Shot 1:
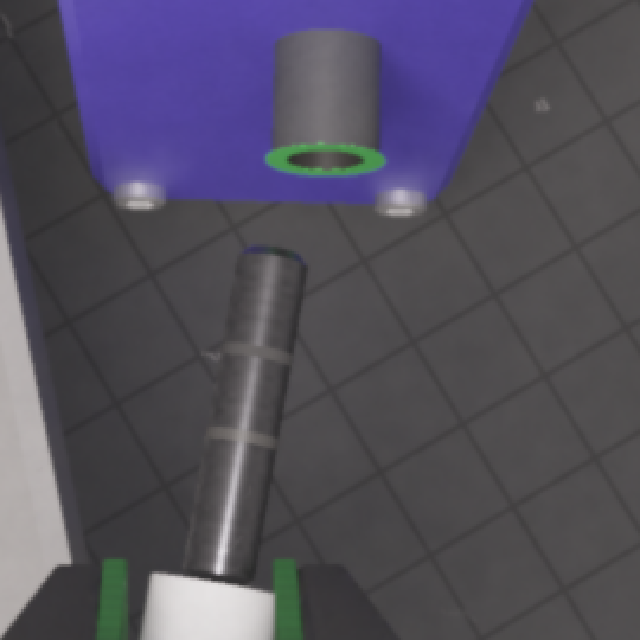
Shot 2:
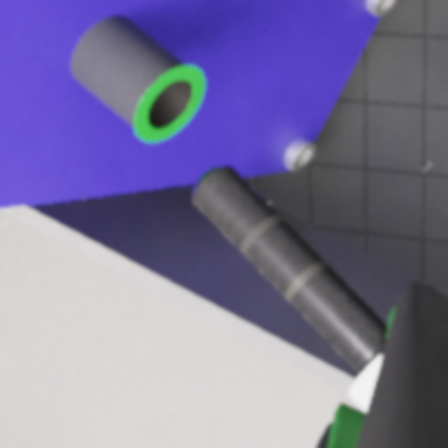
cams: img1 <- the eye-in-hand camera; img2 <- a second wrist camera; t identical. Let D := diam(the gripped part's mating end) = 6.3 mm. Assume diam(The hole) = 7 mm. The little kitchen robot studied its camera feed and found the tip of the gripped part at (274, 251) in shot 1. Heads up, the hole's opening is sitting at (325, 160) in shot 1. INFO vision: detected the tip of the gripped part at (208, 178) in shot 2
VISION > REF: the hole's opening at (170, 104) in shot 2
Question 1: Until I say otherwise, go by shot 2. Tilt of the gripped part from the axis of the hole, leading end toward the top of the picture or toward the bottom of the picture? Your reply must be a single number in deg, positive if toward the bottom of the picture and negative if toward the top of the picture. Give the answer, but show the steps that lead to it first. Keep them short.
Leading end at (208, 178)
20 mm back along its center line: (326, 300)
If it were straight, that would be at (335, 283)
The difference has a component of 19.5 px toward the bottom of the picture
At about 8.56 px/mm, that's 19.5 / 8.56 = 2.3 mm
Its rear end leans asin(2.3 / 20) = 7° that way, so its leading end points toward the top of the picture
=> -7

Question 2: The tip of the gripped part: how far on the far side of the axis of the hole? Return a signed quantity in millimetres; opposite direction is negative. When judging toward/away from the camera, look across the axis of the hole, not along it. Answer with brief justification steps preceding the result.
Shot 2: leading end at (208, 178), hole at (170, 104)
Shot 1: leading end at (274, 251), hole at (325, 160)
Let g be the gap along the axis, d the offset away from shot 2's camera, and s the offset downward in shot 2
s ≈ 4.0 mm
In shot 2 it looks 8.2 mm out along the axis: 0.86 g + 0.5 d - 0.01 s = 8.2
In shot 1 it looks -4.3 mm across the axis (right is positive): -0.5 d - 0.87 s = -4.3
Solving: g = 8.6 mm, d = 1.6 mm
=> 1.6

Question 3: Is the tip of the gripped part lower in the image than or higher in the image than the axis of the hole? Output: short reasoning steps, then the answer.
Leading end at (208, 178), hole at (170, 104)
Gap along the axis ≈ 8.5 mm
Pushed straight in, it lands at (155, 135)
Its miss has a component of 33.6 px toward the bottom of the picture
Scale that way ≈ 8.49 px/mm
Offset = 33.6 / 8.49 = 4.0 mm
=> lower

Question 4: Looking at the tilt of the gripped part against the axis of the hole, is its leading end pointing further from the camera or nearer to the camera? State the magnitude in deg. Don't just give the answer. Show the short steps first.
If it were straight, the gripped part would be seen about 63° from end-on
It's seen about 69° from end-on
Its rear end leans 69 - 63 = 6° further from the camera, so its leading end points nearer to the camera
=> nearer, 6°
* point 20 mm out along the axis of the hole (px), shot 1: (321, 381)
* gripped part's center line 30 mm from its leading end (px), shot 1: (216, 585)
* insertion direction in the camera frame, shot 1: [0.03, -0.99, 0.13]
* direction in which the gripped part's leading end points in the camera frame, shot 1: [0.17, -0.98, 0.10]
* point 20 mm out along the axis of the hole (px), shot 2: (298, 208)
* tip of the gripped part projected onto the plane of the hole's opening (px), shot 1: (276, 158)

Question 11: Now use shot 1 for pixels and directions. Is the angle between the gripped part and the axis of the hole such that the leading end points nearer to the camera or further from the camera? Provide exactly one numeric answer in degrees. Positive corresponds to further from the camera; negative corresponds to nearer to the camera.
-2

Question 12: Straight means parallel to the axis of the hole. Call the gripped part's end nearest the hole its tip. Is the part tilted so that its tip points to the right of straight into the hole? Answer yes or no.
yes
